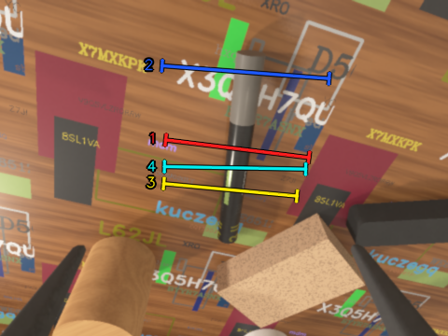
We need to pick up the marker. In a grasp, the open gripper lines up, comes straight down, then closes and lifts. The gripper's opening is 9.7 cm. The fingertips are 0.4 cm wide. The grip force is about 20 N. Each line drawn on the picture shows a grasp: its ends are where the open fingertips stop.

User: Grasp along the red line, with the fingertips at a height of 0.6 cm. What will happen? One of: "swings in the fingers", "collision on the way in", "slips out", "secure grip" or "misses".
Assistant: secure grip
